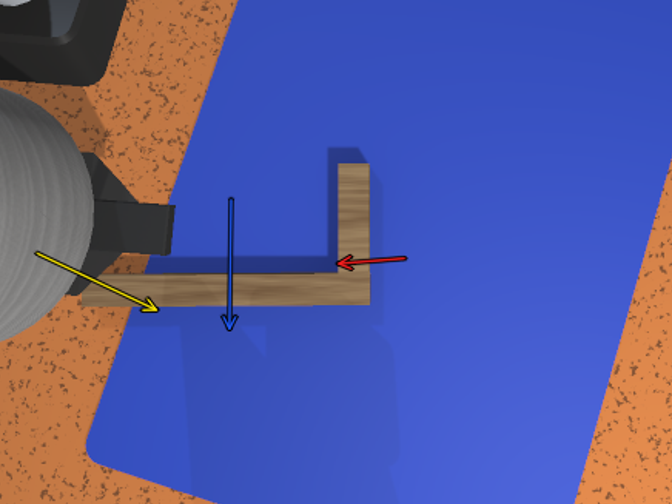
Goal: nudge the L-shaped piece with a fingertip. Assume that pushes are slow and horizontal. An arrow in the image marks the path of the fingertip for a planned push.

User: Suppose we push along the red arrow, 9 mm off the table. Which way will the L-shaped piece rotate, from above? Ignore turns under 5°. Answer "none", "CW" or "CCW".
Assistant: none
